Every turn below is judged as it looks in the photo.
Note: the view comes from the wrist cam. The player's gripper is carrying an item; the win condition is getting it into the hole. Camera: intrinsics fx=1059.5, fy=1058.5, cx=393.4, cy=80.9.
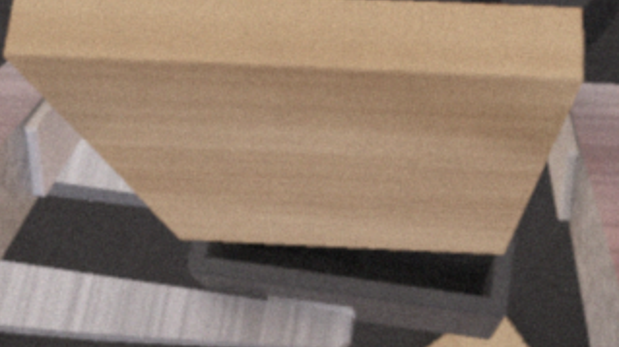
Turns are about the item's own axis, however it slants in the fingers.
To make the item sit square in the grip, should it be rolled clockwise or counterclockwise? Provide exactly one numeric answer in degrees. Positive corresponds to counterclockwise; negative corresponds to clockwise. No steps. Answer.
0
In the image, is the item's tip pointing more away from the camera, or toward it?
away
